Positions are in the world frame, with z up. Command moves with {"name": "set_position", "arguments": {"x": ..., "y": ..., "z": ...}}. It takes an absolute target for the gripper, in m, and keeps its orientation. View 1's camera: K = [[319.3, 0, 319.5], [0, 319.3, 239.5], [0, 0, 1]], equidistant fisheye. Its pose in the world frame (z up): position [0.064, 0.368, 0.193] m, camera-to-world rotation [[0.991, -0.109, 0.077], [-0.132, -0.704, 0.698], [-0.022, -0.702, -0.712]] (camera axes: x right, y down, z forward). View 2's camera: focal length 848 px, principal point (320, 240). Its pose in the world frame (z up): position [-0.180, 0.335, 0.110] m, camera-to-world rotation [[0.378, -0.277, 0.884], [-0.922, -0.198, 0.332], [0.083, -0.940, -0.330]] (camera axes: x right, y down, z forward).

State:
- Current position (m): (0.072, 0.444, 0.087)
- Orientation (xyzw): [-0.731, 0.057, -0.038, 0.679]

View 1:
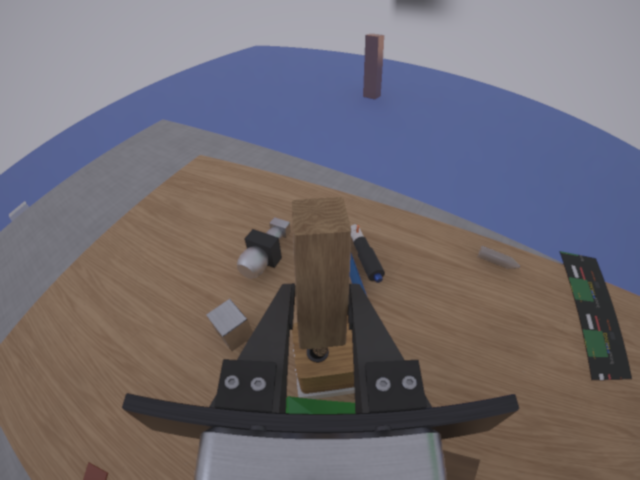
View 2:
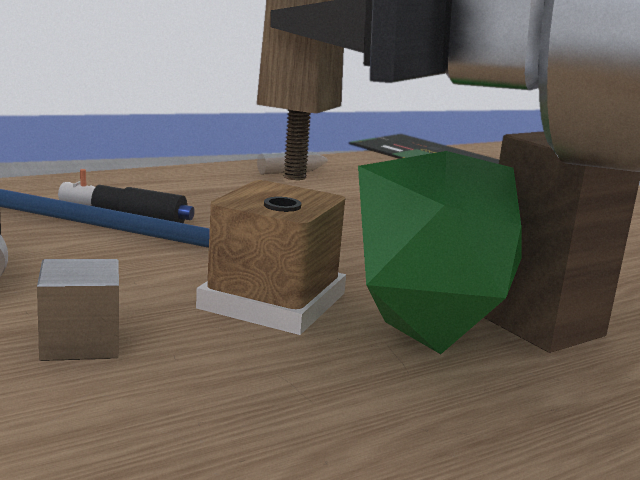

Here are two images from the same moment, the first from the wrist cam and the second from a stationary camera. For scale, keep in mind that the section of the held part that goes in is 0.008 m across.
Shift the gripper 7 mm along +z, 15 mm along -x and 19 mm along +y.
{"name": "set_position", "arguments": {"x": 0.057, "y": 0.463, "z": 0.094}}
